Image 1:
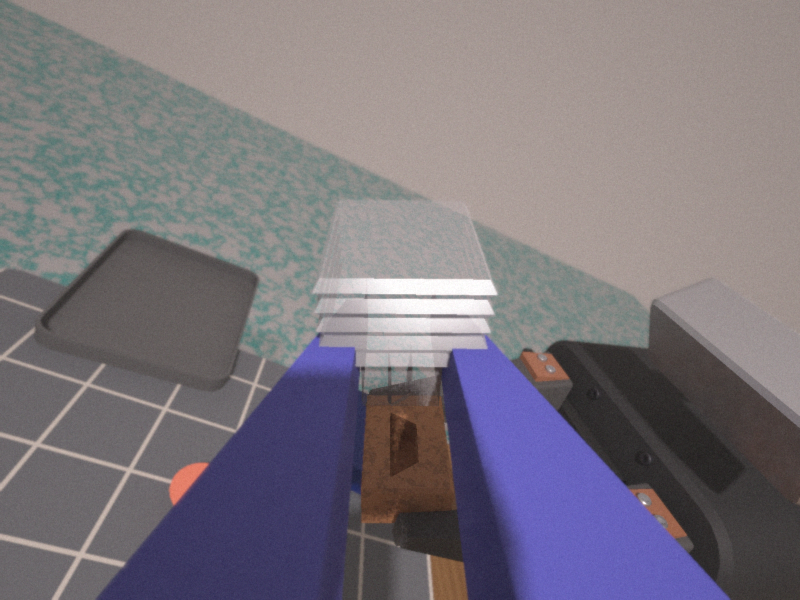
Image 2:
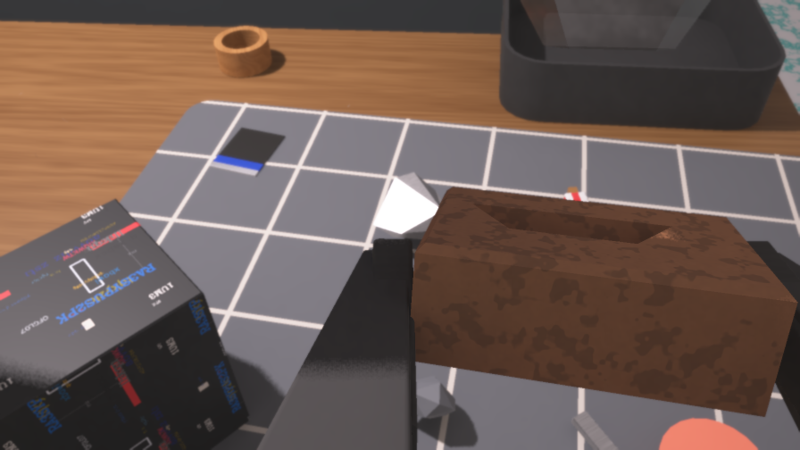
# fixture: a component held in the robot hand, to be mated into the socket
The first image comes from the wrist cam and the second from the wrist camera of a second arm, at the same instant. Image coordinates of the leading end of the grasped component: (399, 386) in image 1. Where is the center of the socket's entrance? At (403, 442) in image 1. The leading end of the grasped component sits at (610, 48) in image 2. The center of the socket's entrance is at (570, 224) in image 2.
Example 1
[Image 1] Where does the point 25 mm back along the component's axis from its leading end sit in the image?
(400, 324)
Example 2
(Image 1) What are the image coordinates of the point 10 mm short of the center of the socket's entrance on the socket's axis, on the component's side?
(404, 421)
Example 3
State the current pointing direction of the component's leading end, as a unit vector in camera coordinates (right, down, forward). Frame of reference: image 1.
[-0.02, 0.83, 0.56]
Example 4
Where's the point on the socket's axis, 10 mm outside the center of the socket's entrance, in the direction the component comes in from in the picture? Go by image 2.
(581, 154)
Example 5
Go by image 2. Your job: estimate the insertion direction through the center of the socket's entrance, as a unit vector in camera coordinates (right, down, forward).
[-0.06, 0.94, 0.33]
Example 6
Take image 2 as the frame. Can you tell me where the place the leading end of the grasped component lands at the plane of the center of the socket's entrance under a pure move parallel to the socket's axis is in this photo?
(582, 221)
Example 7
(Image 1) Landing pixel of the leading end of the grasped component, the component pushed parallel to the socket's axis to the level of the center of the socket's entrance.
(397, 438)
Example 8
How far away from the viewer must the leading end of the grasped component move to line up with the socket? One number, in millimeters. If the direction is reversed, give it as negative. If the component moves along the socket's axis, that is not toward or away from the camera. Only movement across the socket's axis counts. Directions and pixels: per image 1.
-2
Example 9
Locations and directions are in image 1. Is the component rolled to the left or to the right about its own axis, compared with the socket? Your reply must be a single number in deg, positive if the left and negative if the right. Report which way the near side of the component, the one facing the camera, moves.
0
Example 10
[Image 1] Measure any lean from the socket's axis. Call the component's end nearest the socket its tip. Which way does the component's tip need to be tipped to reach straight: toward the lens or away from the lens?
Toward the lens, by 3°.
